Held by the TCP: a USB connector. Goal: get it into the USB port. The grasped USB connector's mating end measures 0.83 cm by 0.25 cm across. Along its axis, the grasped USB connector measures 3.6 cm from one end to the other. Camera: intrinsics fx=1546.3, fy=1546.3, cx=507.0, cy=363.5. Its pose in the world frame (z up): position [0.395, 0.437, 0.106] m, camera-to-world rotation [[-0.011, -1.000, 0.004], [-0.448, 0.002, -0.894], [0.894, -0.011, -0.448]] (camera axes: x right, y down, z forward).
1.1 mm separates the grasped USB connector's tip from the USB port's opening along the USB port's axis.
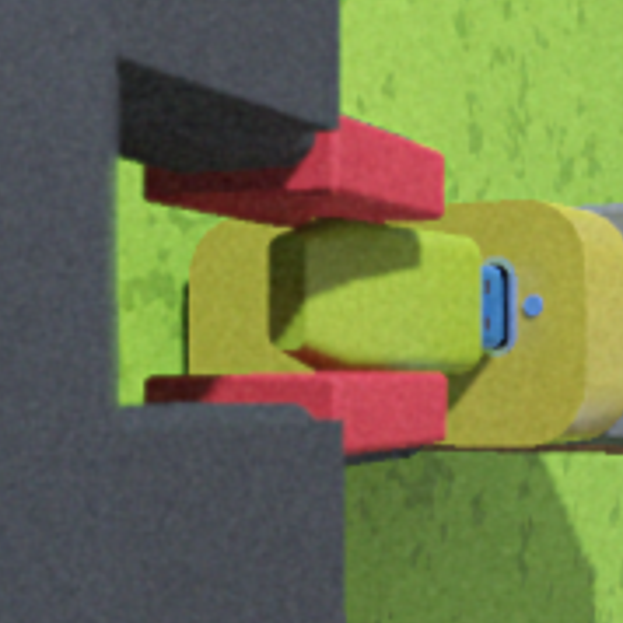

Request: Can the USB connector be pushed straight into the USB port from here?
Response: Yes. It's lined up and straight, so guide it straight in.
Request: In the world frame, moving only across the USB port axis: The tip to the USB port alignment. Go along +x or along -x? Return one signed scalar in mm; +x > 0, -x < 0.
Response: 0
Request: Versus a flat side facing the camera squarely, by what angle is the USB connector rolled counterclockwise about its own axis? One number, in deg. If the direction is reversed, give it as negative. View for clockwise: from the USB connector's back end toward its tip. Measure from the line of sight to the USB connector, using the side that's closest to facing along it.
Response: 5.4
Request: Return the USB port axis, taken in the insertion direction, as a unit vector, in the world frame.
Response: [0.00, -1.00, 0.00]
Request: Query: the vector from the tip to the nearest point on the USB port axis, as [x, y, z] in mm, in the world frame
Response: [0.1, 0.0, -0.1]
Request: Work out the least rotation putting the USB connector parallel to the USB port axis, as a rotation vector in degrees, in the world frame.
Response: [0, 0, 0]
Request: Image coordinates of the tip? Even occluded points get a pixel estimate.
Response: [491, 307]
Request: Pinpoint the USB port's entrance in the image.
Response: [496, 306]
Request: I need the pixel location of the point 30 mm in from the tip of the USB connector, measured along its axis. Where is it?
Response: [329, 294]
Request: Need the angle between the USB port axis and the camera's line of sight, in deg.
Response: 27.1°
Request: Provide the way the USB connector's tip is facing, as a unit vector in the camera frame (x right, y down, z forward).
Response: [0.45, 0.00, 0.89]
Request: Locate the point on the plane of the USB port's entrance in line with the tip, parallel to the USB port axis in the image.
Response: [496, 307]
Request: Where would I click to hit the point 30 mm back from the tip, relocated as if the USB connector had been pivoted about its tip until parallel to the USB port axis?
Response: [329, 296]
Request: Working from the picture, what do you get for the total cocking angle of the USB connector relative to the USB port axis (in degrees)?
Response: 0.2°
